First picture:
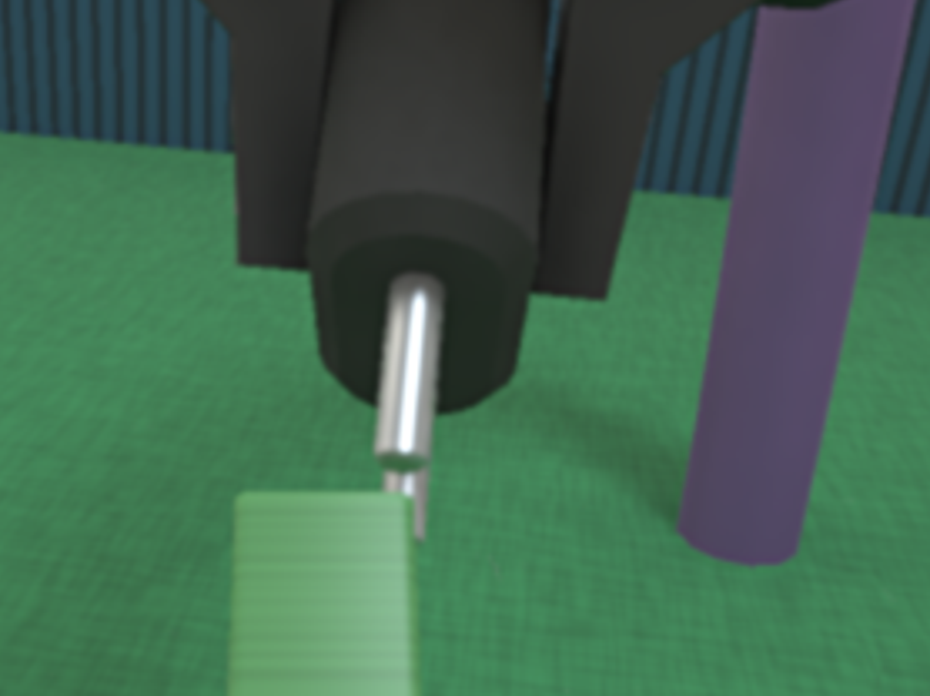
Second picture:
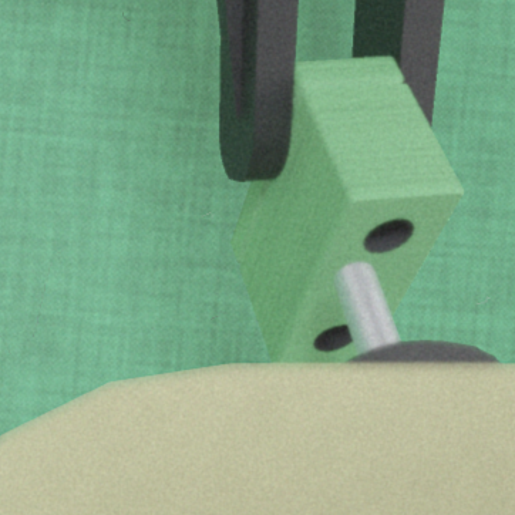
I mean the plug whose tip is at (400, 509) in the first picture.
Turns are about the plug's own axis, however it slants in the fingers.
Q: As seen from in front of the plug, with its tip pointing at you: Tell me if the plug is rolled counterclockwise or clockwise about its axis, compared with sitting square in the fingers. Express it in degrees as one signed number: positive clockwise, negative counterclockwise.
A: -3.3
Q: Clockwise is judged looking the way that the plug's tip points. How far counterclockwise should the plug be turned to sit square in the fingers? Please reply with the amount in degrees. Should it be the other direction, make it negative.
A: 3.3
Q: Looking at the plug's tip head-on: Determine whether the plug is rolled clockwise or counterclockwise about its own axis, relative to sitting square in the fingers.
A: Counterclockwise
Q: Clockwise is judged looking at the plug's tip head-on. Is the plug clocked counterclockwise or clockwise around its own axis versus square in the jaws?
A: Counterclockwise
